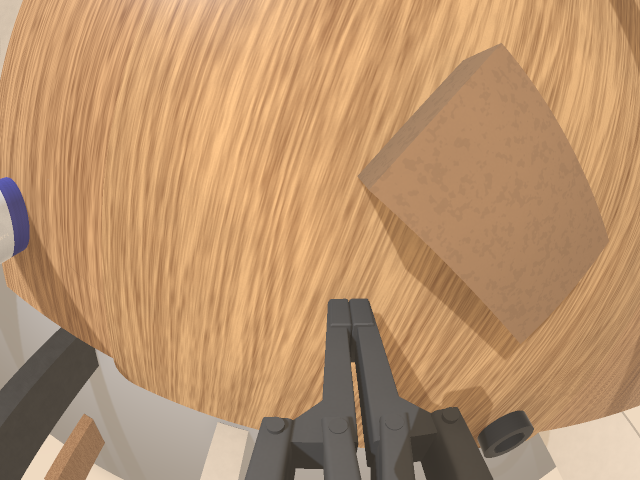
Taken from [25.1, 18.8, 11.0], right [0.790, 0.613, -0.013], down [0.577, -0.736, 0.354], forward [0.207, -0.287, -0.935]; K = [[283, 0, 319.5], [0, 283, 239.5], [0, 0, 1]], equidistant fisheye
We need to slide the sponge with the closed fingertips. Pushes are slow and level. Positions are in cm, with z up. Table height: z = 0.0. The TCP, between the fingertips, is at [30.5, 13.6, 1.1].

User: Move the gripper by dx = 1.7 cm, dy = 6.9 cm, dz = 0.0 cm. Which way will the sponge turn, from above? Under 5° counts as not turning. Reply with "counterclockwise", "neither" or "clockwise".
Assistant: neither
